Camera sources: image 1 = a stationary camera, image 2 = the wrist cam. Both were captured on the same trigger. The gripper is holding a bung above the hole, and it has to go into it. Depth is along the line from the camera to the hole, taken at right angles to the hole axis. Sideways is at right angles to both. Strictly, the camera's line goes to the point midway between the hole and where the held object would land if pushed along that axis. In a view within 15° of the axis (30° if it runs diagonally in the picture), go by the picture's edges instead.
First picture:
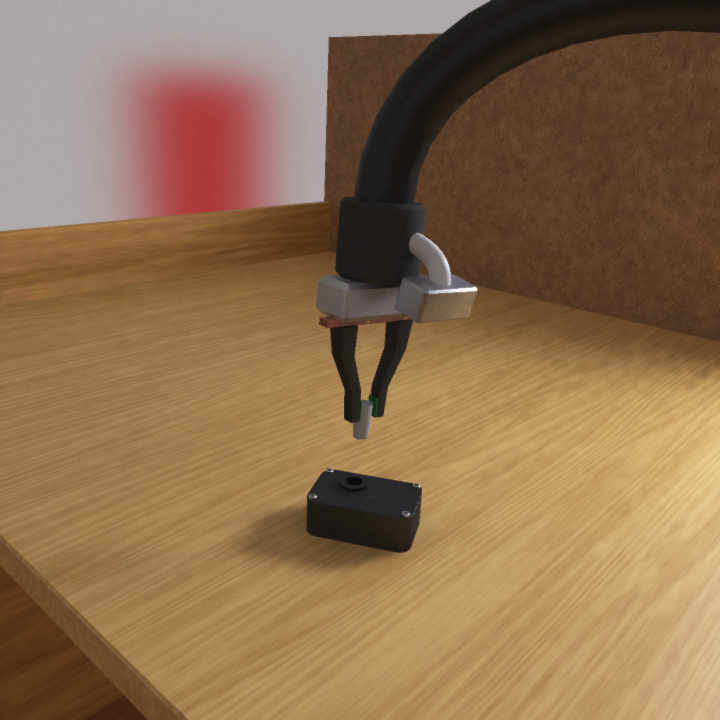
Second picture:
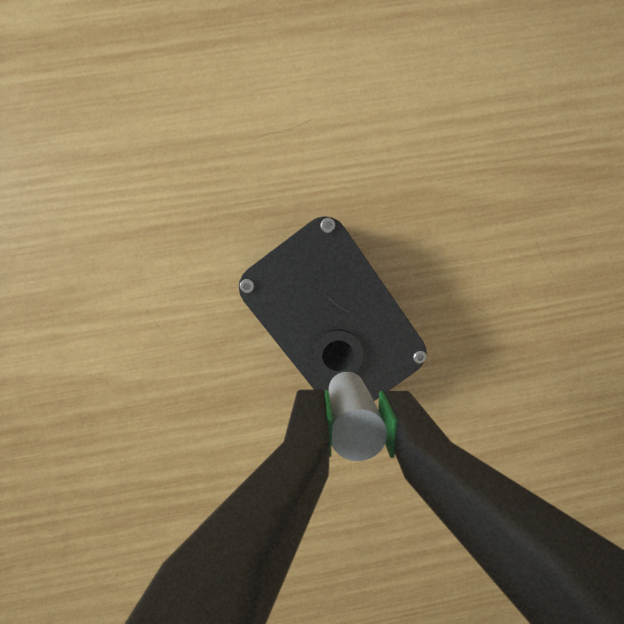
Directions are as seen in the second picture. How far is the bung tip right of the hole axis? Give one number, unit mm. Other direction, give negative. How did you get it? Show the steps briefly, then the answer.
Leading end at (346, 388), hole at (338, 355)
Gap along the axis ≈ 38.4 mm
Pushed straight in, it lands at (331, 352)
Its miss has a component of 5.0 px left
Scale that way ≈ 2.3 px/mm
Offset = 5.0 / 2.3 = 2.2 mm
Answer: -2.2

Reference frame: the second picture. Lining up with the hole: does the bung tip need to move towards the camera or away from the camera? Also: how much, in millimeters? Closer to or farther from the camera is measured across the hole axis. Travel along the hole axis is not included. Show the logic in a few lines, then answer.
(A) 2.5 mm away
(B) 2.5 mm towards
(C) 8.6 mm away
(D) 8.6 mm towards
The second picture: leading end at (346, 388), hole at (338, 355)
The first picture: leading end at (360, 436), hole at (353, 481)
Let g be the gap along the axis, d the offset away from the second picture's camera, and s the offset to the right in the second picture
s ≈ -2.2 mm
In the second picture it looks 10.6 mm out along the axis: 0.34 g + 0.94 d + 0.02 s = 10.6
In the first picture it looks 33.7 mm out along the axis: 0.87 g + 0.22 d - 0.45 s = 33.7
Solving: g = 38.2 mm, d = -2.5 mm
Answer: A

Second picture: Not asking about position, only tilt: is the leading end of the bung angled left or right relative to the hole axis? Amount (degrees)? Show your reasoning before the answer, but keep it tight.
Leading end at (346, 388)
20 mm back along its center line: (354, 420)
If it were straight, that would be at (359, 418)
The difference has a component of 5.2 px left
At about 3.73 px/mm, that's 5.2 / 3.73 = 1.4 mm
Its rear end leans asin(1.4 / 20) = 4° that way, so its leading end points right
Answer: right, 4 degrees
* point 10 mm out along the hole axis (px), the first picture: (354, 469)
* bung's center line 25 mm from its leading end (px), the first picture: (363, 405)
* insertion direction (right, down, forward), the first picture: [-0.05, 0.94, 0.34]
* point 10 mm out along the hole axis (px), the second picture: (341, 363)
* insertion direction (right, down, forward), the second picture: [-0.08, -0.19, 0.98]
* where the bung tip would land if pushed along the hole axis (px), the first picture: (358, 480)

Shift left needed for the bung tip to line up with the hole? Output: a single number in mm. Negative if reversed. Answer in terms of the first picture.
+3.3

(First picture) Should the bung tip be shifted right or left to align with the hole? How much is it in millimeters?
left, 3.3 mm
